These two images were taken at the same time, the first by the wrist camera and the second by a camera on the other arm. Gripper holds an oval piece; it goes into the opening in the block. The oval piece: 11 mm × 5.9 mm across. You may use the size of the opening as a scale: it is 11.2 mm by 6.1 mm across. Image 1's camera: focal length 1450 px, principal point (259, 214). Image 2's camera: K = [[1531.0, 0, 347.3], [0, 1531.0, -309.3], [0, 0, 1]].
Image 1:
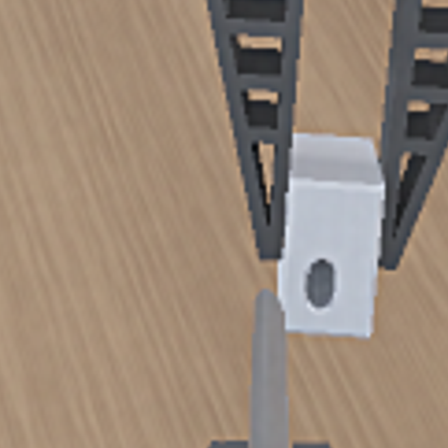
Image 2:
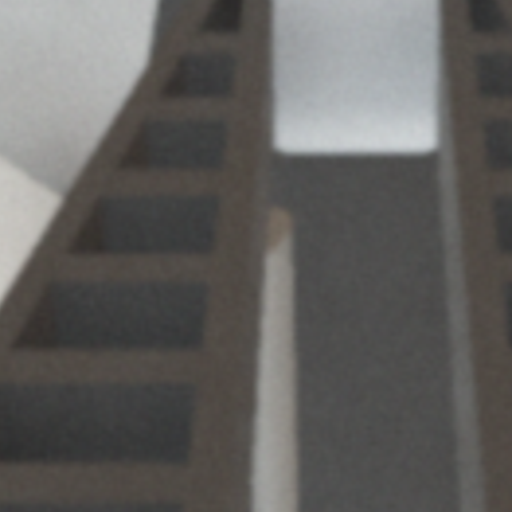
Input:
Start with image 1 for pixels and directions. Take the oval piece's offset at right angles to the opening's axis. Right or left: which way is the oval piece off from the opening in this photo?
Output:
It's off to the left.
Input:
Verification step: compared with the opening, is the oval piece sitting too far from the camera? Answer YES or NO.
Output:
NO
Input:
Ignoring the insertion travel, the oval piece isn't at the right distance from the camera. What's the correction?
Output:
Move it farther from the camera.
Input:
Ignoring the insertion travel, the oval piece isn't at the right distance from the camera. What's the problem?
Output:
It's too close to the camera.
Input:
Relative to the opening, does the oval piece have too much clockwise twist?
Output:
No.
